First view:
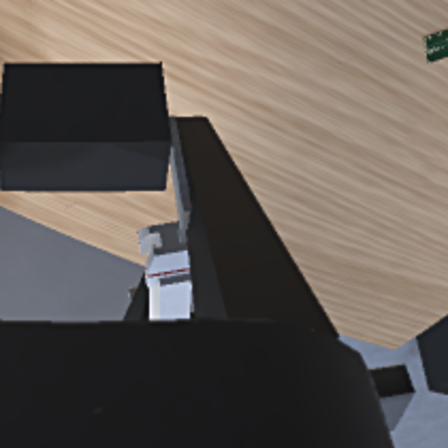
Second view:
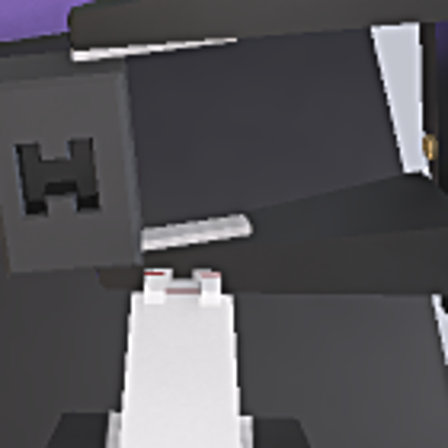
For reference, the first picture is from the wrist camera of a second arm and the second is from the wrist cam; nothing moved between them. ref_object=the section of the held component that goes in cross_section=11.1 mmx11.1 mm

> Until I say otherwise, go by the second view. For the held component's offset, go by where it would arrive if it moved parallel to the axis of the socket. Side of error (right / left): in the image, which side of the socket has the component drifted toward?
Right
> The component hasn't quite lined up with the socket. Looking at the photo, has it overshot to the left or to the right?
It has overshot to the right.
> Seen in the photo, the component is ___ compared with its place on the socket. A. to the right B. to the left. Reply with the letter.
A
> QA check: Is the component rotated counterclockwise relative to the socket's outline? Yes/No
No
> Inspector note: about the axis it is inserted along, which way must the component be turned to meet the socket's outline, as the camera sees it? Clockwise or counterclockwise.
counterclockwise
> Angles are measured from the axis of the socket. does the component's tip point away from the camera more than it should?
no
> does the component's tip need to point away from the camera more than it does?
yes
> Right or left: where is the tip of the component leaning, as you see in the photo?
right
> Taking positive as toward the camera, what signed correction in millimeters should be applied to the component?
+14.5 mm
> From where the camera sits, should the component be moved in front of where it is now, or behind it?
in front
